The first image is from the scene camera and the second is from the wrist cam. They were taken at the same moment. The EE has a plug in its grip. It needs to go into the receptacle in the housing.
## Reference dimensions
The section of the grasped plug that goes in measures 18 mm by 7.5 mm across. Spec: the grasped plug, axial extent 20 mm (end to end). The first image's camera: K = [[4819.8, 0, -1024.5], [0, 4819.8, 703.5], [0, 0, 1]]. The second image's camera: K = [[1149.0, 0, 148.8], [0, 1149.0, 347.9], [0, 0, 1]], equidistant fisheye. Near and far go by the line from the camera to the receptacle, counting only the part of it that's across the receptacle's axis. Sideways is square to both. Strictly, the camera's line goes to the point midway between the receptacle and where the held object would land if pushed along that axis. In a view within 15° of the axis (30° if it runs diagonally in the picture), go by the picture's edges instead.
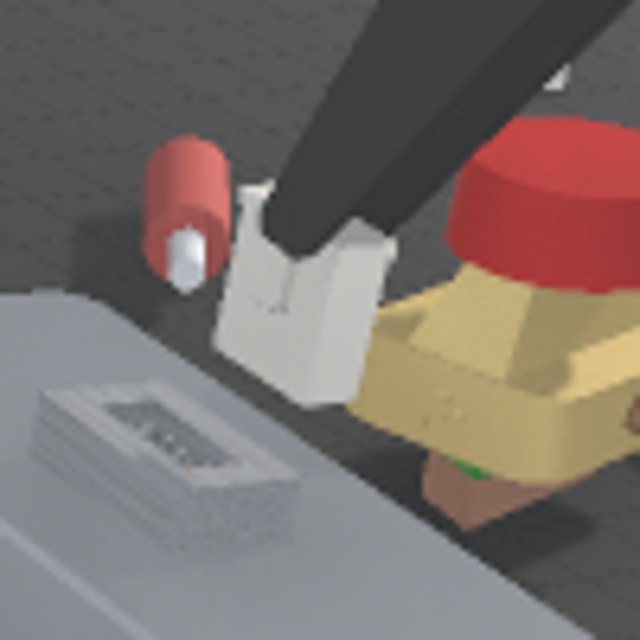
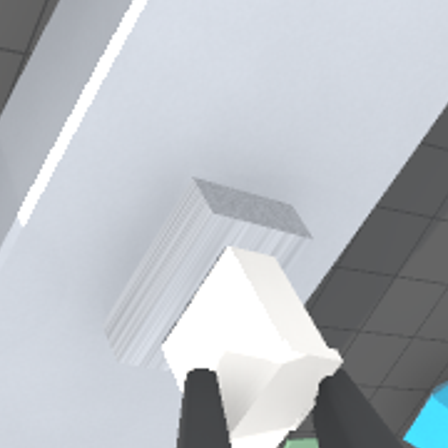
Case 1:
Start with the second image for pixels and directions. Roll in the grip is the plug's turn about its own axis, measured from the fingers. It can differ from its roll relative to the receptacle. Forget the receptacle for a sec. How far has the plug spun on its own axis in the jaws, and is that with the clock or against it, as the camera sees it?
28 degrees with the clock
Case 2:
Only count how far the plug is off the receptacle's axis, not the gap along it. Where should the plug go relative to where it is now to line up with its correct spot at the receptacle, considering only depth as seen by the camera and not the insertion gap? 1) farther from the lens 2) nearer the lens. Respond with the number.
1
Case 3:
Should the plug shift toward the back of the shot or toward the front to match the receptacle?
Toward the back
